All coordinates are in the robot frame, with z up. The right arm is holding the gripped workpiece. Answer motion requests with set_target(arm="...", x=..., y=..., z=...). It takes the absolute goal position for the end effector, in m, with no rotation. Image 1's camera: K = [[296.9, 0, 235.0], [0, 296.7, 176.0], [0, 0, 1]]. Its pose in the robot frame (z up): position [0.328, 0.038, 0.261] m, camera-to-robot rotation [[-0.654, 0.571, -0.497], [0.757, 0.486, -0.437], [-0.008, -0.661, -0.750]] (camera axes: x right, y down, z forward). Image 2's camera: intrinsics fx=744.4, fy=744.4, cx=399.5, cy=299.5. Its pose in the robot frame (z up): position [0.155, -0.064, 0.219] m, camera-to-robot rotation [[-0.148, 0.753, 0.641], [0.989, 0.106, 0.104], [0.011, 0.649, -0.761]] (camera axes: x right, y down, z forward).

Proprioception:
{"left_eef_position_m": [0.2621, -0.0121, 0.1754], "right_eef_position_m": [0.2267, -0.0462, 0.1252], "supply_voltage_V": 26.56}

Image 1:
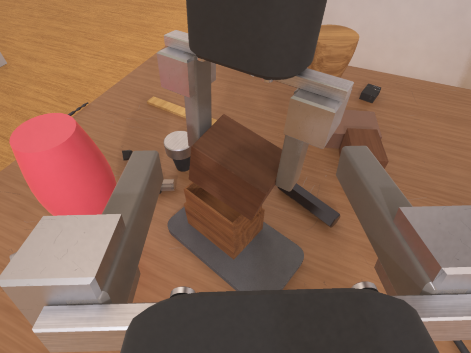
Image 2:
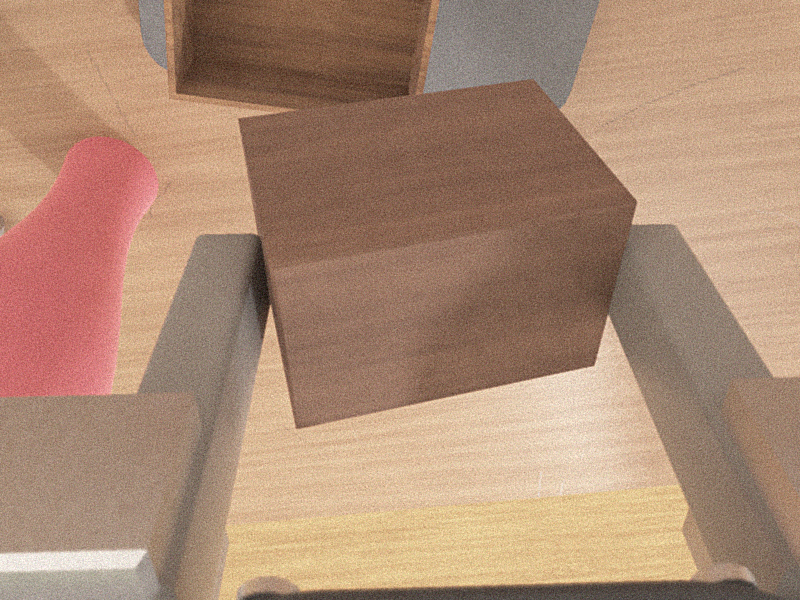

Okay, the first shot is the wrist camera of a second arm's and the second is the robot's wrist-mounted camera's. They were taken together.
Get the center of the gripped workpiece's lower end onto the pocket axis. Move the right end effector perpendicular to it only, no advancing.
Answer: set_target(arm="right", x=0.2160, y=-0.0673, z=0.1252)

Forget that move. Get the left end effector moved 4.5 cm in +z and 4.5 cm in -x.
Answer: set_target(arm="left", x=0.2171, y=-0.0121, z=0.2204)

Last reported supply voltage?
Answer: 26.56 V
